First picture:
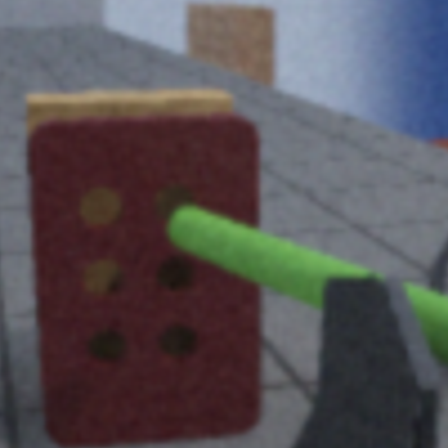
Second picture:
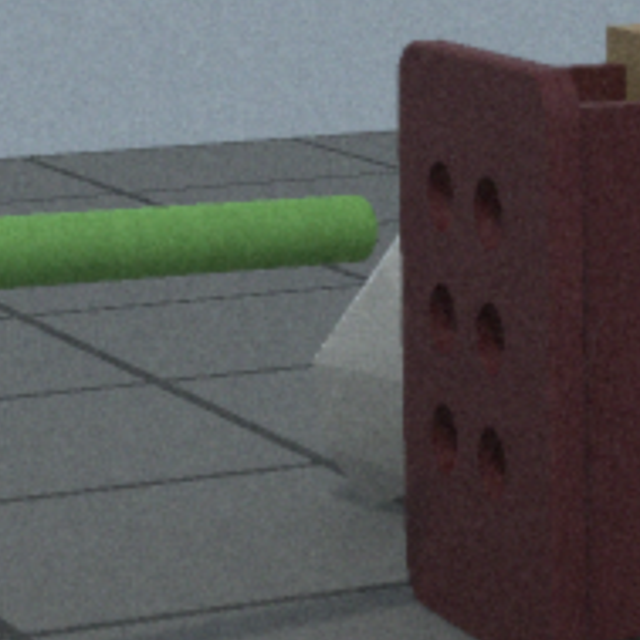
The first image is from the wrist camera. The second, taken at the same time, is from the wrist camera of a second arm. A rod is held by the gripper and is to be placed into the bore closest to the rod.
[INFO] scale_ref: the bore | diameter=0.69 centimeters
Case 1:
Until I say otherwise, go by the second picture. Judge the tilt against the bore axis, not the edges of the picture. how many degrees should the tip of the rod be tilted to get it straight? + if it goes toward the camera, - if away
+16°
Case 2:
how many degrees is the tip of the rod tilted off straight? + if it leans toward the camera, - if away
-16°
